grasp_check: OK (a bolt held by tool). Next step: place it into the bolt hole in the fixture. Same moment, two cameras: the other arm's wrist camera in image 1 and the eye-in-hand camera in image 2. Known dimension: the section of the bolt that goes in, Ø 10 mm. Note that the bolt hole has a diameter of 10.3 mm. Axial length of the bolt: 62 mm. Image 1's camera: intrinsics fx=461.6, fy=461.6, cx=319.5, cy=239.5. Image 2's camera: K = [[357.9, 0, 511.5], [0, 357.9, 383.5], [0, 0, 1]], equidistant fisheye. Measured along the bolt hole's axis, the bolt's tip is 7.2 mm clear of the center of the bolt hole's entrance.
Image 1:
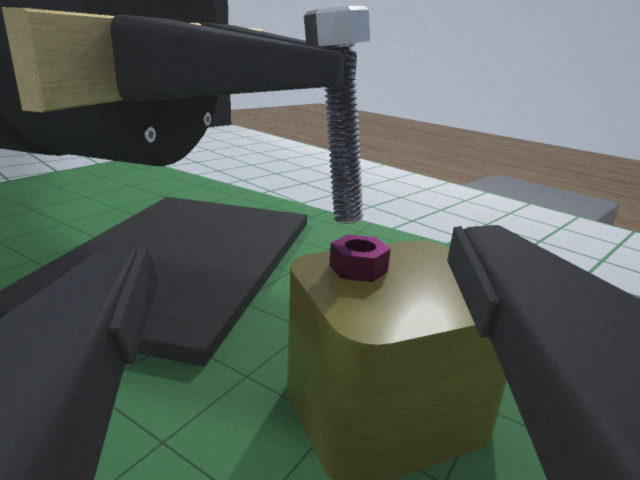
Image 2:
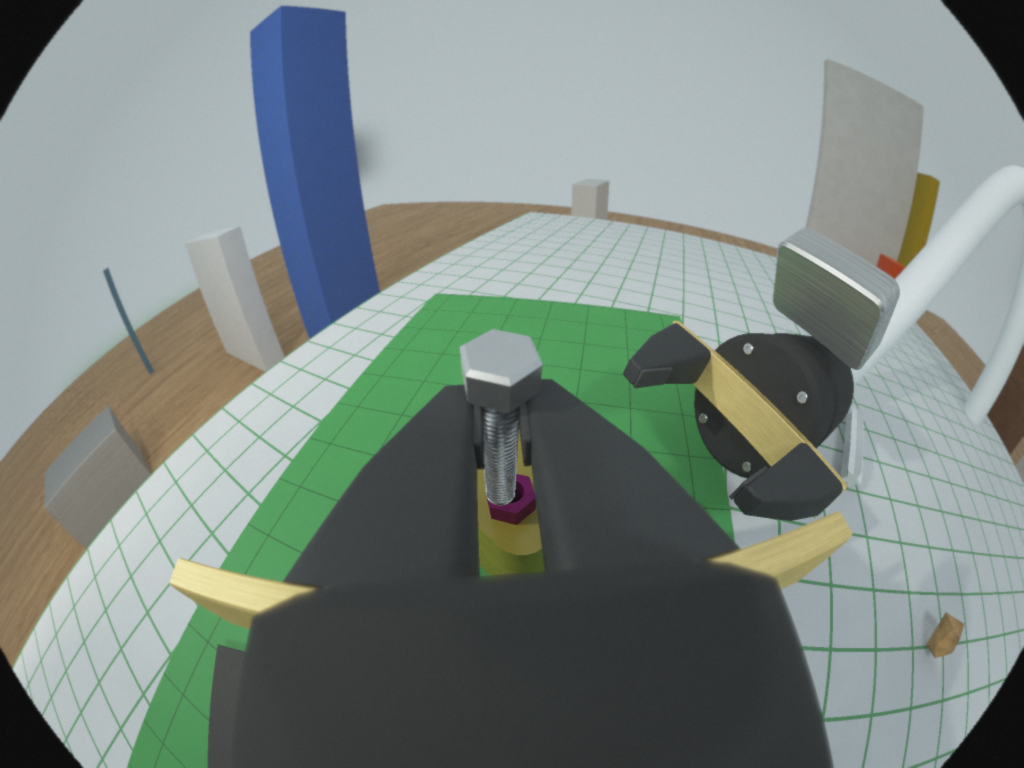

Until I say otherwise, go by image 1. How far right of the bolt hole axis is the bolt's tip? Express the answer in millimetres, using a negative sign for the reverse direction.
-5
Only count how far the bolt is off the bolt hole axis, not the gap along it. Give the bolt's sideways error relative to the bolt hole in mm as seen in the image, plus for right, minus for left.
-5 mm
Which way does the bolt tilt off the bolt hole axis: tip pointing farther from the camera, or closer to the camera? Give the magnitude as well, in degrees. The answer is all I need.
1 deg farther
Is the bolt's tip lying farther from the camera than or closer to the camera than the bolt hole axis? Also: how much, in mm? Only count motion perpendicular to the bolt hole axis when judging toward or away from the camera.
4 mm farther
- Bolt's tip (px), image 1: [348, 218]
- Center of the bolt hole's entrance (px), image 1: [360, 245]
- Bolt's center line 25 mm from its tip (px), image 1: [343, 142]
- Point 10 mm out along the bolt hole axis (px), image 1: [363, 216]
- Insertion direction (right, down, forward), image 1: [-0.05, 0.92, 0.40]
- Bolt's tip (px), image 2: [500, 493]
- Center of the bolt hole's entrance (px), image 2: [510, 491]
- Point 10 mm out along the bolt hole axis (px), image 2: [509, 474]
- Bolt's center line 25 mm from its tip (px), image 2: [500, 452]
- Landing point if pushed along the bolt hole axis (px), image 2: [501, 504]
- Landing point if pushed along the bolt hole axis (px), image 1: [346, 239]
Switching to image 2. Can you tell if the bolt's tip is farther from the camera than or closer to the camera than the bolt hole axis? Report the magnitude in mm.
5 mm closer
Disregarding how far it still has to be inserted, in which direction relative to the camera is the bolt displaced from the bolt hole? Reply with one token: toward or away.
toward
